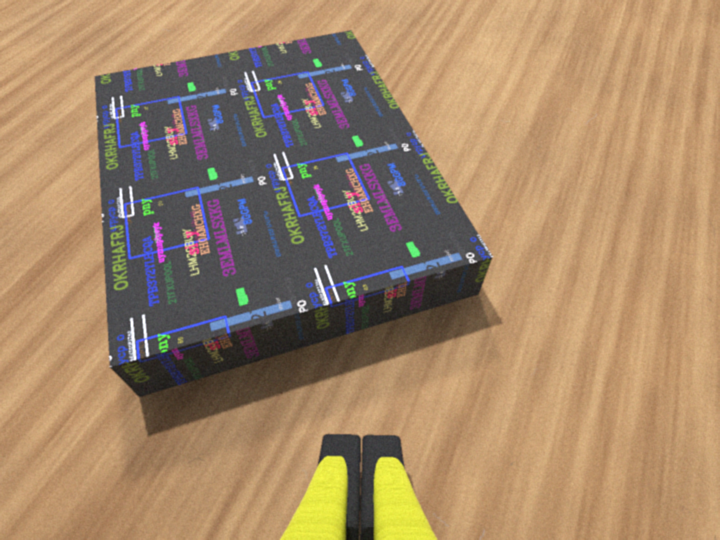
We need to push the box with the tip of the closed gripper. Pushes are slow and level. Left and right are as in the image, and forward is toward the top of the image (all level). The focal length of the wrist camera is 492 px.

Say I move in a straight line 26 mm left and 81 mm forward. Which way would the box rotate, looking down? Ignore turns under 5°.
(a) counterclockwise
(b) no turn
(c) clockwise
b

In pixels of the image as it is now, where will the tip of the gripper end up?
(283, 215)

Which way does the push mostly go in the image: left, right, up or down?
up

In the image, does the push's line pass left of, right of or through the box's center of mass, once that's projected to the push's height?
Through it
